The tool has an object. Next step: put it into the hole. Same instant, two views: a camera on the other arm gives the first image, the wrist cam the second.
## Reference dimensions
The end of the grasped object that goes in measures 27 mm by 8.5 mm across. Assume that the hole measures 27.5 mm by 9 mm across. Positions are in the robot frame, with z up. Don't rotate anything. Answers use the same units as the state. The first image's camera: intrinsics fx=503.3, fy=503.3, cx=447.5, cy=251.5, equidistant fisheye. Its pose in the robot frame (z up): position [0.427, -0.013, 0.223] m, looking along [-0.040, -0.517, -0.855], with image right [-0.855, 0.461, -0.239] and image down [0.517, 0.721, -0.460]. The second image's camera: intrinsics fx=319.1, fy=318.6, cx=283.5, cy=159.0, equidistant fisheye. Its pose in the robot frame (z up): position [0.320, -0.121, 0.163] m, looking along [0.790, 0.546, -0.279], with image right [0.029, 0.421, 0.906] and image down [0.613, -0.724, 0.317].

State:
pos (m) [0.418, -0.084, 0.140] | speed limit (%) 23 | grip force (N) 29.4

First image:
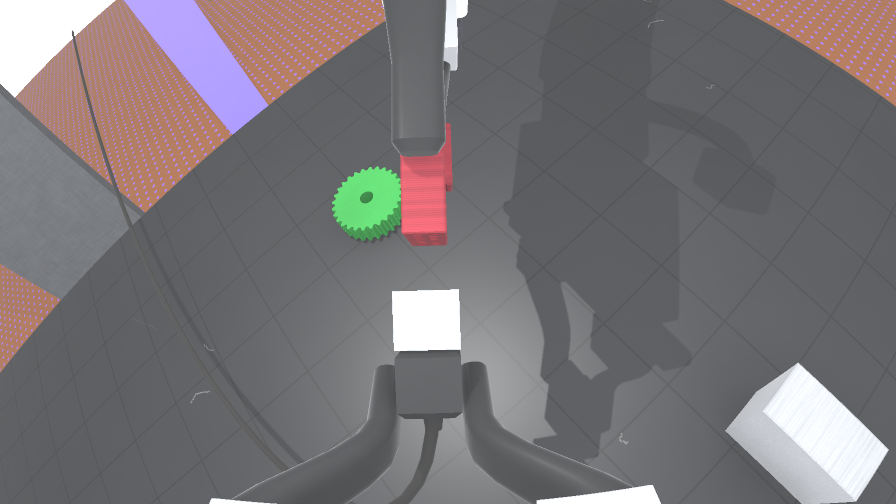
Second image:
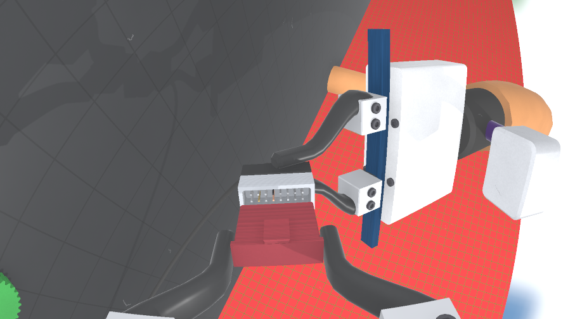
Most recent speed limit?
23%
